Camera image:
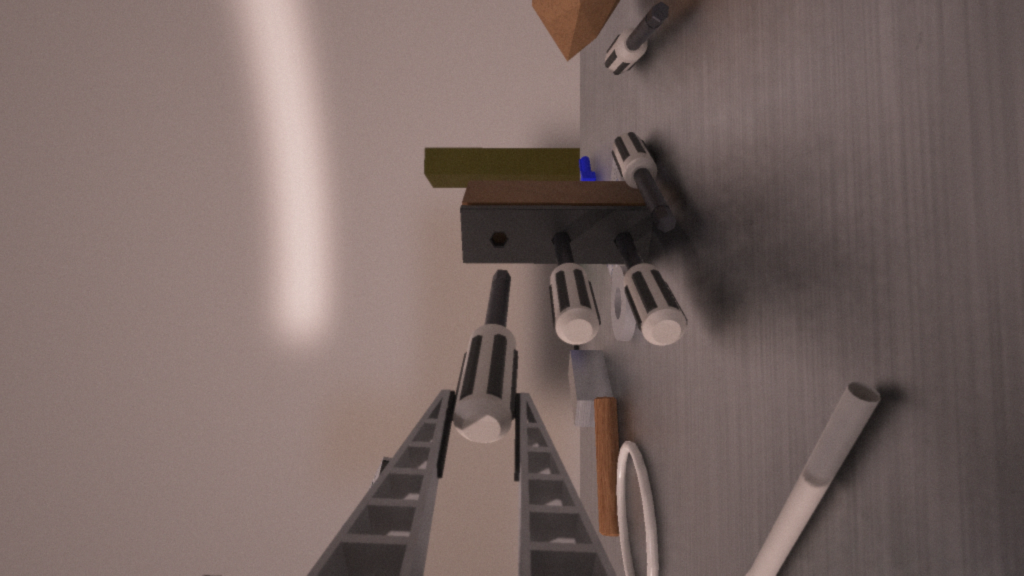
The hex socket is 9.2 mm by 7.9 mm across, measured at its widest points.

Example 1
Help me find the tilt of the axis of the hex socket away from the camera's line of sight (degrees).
23.1°
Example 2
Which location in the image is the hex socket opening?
(499, 239)
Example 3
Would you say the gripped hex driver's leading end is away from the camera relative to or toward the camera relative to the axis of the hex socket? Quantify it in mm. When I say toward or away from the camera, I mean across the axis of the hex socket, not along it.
toward, 1.3 mm
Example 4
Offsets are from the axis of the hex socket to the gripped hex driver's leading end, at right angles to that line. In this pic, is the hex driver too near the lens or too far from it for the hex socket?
Too near
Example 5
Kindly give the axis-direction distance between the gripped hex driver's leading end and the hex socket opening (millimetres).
44.8 mm
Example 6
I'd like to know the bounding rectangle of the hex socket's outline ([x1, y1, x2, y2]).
[491, 233, 507, 246]
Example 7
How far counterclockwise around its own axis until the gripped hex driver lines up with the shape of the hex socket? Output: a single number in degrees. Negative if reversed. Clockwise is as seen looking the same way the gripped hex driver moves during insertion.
2.1
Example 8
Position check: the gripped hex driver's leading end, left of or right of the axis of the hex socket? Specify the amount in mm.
right, 2.8 mm
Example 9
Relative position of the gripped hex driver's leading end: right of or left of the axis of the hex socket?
right
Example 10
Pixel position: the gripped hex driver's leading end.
(502, 276)
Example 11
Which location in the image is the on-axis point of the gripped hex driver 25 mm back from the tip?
(498, 302)
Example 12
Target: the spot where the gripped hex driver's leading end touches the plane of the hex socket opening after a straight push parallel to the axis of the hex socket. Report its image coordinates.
(504, 238)
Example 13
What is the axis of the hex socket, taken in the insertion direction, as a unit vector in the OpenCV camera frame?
[0.02, -0.48, 0.88]
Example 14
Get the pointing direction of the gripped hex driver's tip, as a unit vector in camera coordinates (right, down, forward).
[0.05, -0.46, 0.89]
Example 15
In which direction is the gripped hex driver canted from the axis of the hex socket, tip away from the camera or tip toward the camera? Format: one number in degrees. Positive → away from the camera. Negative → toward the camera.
1.3
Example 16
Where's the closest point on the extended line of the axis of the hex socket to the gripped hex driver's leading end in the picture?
(495, 278)
